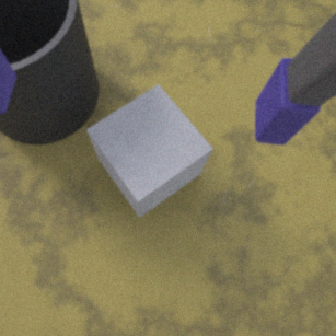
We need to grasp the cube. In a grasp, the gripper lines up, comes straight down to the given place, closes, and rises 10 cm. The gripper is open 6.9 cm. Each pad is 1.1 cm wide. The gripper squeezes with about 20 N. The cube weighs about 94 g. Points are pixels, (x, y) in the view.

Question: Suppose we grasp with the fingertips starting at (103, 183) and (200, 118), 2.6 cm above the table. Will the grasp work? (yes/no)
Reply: yes
